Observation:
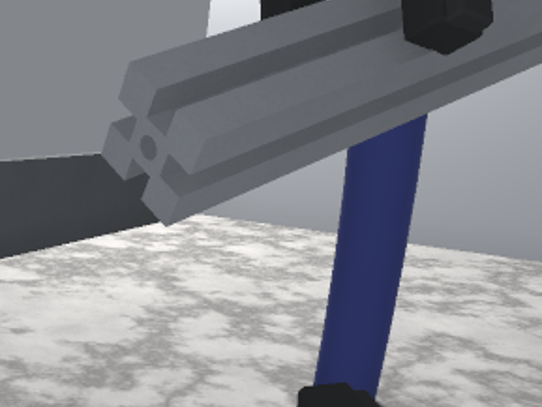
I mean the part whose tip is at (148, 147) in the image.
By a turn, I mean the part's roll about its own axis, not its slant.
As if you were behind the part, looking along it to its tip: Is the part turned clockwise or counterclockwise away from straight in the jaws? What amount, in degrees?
28° clockwise
